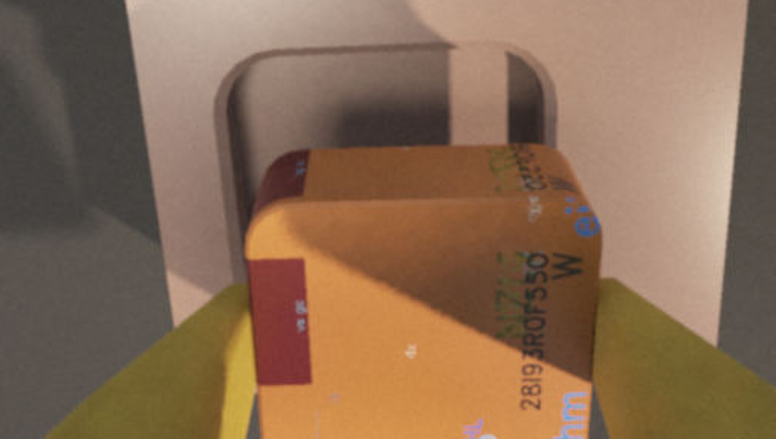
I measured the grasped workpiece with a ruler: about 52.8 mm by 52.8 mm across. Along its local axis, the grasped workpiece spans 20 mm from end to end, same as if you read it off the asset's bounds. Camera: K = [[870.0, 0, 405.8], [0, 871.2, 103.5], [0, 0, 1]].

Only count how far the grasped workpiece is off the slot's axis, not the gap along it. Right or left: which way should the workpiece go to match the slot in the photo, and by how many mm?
Left, 5.1 mm
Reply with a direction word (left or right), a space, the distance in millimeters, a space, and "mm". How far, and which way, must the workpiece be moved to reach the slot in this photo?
left 5.1 mm
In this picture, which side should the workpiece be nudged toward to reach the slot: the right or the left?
It should be nudged toward the left.
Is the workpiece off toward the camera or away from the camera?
away from the camera
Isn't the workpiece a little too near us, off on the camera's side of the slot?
No
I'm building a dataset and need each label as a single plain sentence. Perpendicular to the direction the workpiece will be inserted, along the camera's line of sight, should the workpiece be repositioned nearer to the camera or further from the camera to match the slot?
It should be repositioned nearer to the camera.
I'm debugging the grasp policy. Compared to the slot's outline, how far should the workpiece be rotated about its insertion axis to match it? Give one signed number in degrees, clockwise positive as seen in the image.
-2°
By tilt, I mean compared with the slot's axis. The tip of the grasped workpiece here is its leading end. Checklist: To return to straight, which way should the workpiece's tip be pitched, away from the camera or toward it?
The tip should be pitched 2° away from the camera.
